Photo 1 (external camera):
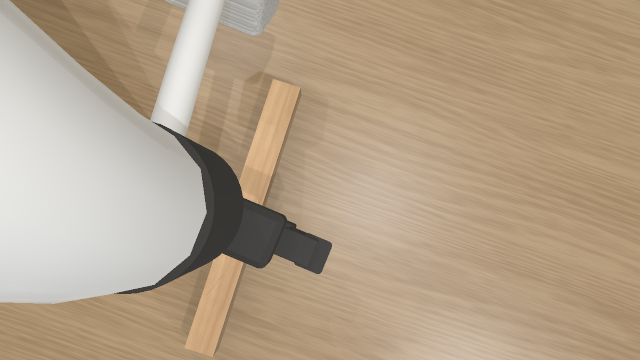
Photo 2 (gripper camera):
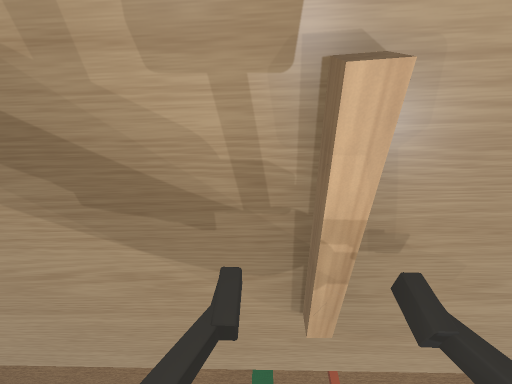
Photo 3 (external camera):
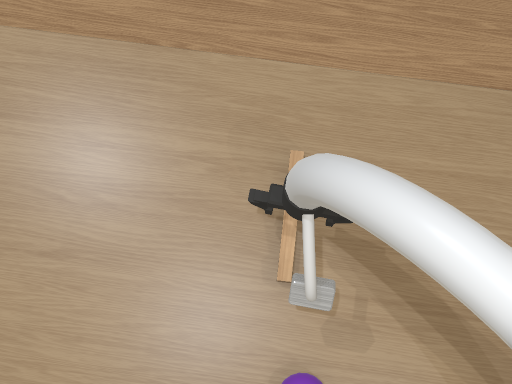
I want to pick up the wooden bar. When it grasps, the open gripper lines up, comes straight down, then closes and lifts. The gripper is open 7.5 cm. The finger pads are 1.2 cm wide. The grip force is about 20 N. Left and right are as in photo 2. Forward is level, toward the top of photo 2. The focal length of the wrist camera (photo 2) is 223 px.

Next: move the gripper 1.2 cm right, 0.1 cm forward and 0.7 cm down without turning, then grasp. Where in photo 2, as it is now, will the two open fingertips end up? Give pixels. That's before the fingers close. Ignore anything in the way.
(266, 263) and (412, 268)

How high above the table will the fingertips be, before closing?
2.3 cm

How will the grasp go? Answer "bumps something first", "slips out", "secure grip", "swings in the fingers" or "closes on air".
closes on air
